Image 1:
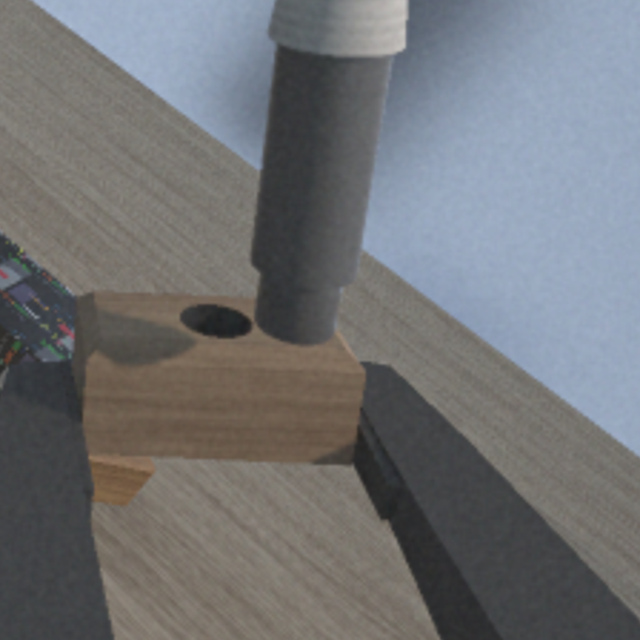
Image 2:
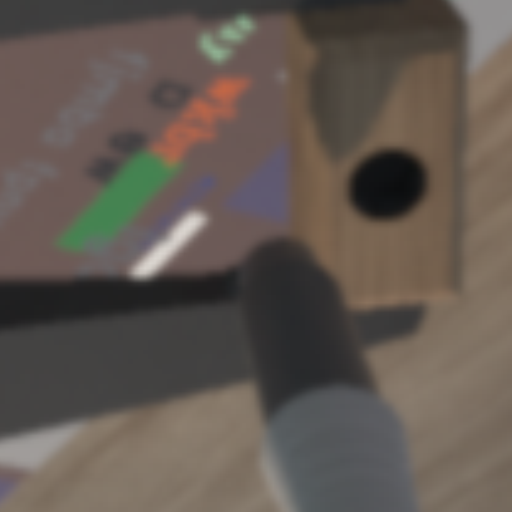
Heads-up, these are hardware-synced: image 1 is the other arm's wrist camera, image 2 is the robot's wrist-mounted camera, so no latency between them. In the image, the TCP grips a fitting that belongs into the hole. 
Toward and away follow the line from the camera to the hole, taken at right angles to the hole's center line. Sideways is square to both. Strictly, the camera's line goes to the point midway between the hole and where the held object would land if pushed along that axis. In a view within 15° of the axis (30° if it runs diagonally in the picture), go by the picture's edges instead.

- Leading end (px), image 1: (294, 325)
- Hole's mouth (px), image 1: (216, 320)
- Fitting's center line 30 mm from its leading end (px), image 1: (327, 88)
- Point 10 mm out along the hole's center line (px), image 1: (223, 253)
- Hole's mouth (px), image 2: (387, 185)
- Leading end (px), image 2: (279, 271)
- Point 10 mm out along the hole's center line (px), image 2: (408, 225)
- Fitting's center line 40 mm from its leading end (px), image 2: (341, 474)
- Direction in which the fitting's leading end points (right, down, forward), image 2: [0.00, -0.46, 0.89]
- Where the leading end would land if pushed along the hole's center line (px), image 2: (268, 242)
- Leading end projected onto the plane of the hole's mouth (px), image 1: (287, 377)

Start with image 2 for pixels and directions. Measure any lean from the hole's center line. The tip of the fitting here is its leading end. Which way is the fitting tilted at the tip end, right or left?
Right

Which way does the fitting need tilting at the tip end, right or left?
Left

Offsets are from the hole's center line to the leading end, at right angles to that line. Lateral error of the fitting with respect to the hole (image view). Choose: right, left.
Left

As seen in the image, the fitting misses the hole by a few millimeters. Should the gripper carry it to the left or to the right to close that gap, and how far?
To the right, 15.3 mm

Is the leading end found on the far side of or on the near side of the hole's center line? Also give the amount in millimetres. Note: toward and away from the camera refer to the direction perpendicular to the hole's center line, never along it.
Far side, 0.6 mm

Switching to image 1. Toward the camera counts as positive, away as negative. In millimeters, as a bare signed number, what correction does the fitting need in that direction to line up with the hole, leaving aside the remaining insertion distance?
-11.9

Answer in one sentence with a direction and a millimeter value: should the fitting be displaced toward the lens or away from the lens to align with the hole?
It should be displaced 11.9 mm away from the lens.
